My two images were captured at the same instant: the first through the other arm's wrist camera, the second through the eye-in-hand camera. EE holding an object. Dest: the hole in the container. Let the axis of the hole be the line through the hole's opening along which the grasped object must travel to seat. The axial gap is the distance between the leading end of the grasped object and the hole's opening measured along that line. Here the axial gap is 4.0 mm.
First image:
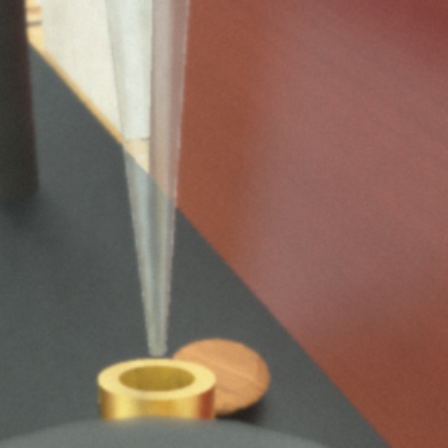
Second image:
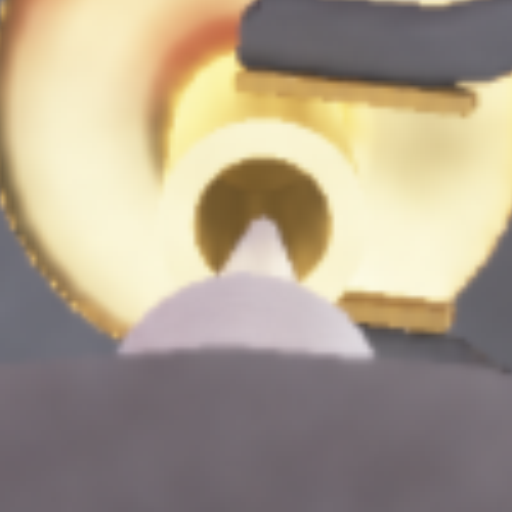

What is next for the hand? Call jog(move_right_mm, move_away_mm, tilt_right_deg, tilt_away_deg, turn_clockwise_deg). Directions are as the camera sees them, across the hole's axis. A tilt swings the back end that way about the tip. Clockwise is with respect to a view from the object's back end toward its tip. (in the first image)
jog(-0.1, 0.0, 2, -2, 0)
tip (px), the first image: x=157, y=354
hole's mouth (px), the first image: x=156, y=378
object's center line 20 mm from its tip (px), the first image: x=153, y=222
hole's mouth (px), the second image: x=262, y=225
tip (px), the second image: x=262, y=232
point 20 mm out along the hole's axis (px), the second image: x=264, y=271
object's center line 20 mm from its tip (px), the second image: x=257, y=287
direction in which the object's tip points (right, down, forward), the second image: [0.07, -0.24, 0.97]
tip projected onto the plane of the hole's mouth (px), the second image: x=262, y=223
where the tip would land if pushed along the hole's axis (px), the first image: x=157, y=378
